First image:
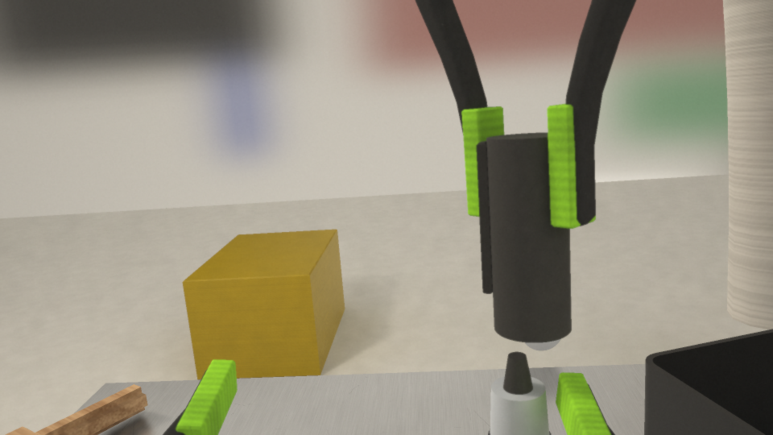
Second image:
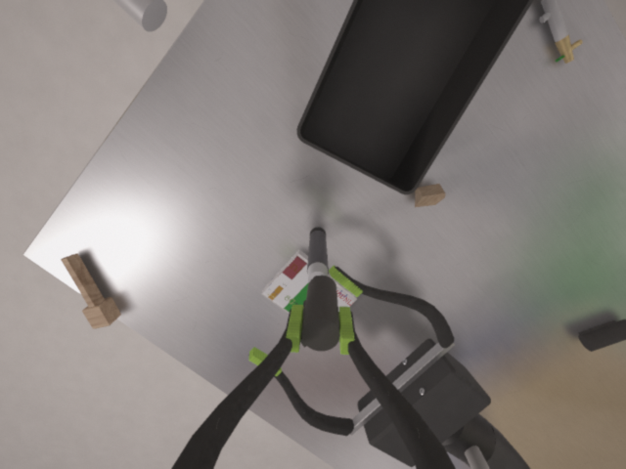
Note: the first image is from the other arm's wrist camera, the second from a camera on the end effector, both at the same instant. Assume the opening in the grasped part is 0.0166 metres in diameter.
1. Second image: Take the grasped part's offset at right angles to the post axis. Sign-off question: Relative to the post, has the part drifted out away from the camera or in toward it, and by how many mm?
In toward the camera, 3 mm
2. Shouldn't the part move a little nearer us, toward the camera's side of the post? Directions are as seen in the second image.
No
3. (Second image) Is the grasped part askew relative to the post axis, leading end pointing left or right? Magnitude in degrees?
Right, 2°
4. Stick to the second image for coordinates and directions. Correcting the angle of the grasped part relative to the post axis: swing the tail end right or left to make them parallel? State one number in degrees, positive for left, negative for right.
-2
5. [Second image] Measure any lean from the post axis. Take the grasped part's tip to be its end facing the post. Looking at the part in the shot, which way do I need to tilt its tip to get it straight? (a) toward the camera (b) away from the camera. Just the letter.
a
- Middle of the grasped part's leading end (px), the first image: x=532, y=328
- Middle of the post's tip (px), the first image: x=517, y=355
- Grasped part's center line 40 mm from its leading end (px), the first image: x=527, y=176
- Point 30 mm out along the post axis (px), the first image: x=513, y=246
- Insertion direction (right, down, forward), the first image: [0.08, 0.97, 0.22]
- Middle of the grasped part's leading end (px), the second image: x=322, y=288
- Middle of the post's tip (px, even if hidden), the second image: x=317, y=286
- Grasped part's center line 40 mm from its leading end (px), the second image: x=321, y=323
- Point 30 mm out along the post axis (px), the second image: x=317, y=311
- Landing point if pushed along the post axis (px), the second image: x=322, y=282
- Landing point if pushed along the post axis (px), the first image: x=533, y=355
